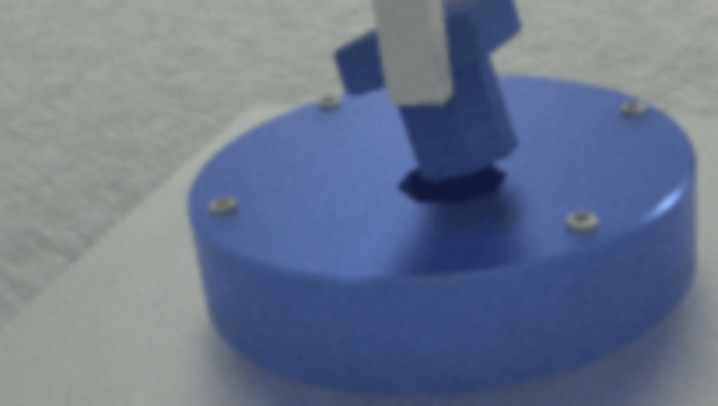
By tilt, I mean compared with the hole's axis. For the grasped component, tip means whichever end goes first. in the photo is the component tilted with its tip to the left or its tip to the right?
right

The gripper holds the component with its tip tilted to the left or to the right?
The tip is tilted to the right.

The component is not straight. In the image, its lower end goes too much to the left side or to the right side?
right

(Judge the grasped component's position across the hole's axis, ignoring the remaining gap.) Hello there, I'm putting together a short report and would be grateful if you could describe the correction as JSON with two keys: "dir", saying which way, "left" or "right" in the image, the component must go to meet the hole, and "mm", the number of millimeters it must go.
{"dir": "left", "mm": 4.4}

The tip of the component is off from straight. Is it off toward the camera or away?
toward

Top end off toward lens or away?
away

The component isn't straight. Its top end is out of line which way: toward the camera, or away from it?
away
